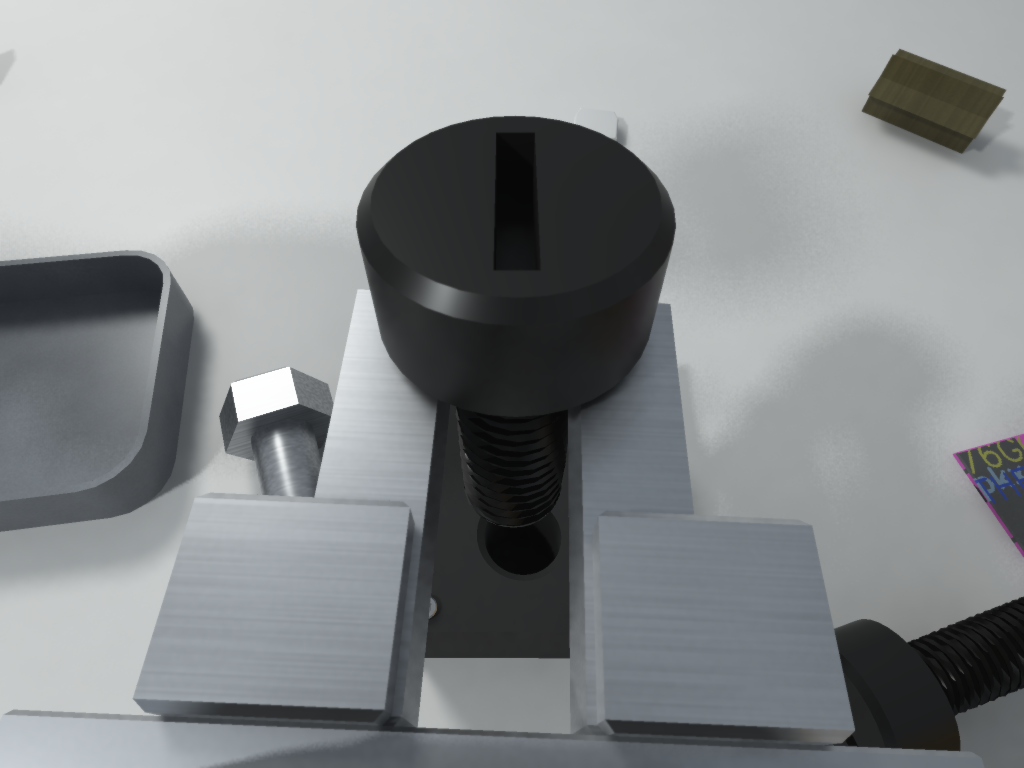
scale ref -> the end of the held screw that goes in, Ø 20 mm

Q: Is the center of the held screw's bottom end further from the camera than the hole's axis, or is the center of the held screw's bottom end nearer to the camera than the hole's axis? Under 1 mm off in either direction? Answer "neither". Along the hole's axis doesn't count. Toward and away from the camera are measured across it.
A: nearer
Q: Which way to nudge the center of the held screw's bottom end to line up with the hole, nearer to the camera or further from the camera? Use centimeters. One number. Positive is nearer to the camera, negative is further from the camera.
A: -0.5
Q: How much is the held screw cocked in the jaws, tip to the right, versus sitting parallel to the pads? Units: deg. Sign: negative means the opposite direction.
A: 2
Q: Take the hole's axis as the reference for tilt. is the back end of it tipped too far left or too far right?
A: left
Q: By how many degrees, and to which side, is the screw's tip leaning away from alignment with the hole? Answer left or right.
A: 2 degrees, right
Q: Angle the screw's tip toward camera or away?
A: away
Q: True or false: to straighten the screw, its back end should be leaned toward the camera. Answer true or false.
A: true
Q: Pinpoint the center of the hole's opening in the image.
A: (523, 533)
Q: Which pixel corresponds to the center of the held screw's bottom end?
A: (513, 484)
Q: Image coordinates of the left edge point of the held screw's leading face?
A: (468, 480)
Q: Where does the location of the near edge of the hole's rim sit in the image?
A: (519, 572)
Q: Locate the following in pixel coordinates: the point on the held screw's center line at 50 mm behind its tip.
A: (514, 313)
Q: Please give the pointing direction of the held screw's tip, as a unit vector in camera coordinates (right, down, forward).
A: [-0.01, 0.61, 0.79]
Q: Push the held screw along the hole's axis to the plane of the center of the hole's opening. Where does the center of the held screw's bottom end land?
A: (508, 551)
